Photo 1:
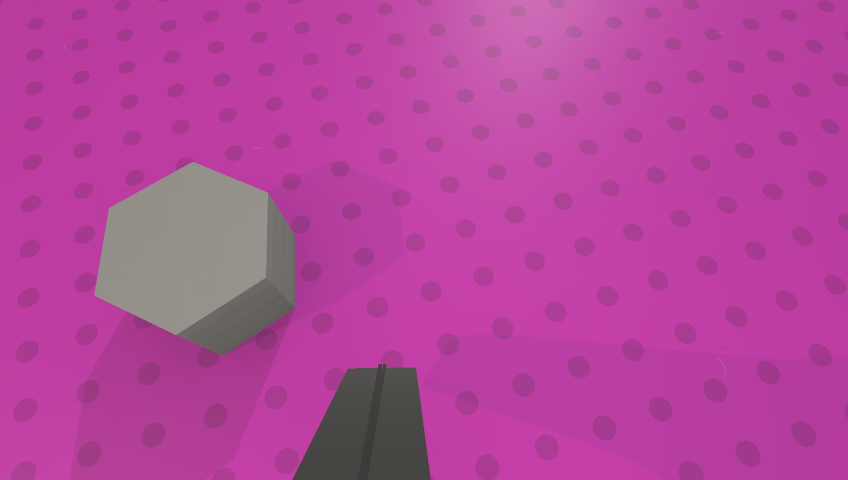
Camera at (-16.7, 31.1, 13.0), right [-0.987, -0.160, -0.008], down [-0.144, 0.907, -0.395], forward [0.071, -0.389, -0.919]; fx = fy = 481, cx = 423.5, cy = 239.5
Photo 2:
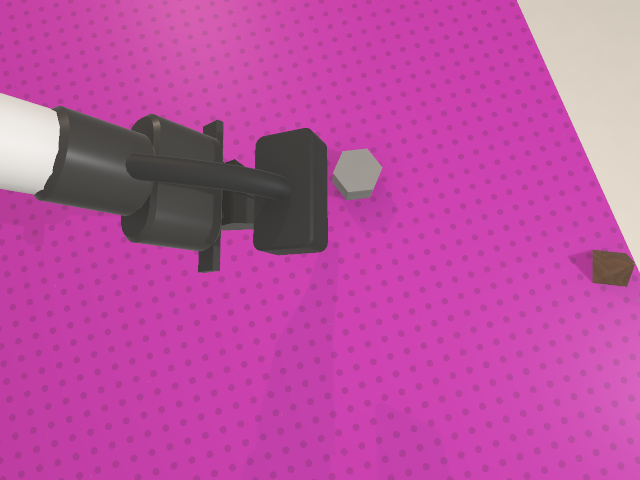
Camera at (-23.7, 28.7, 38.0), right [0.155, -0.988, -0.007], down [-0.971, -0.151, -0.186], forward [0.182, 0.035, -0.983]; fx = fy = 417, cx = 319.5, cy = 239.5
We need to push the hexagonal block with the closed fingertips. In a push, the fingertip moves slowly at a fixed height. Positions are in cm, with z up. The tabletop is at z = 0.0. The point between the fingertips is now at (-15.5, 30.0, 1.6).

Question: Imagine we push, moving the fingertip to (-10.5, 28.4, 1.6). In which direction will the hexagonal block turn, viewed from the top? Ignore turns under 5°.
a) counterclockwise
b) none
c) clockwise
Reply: c

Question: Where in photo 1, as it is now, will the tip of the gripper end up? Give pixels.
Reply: (201, 286)

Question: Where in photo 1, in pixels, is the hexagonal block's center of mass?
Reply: (208, 261)

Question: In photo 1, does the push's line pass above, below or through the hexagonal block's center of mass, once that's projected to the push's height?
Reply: Below it
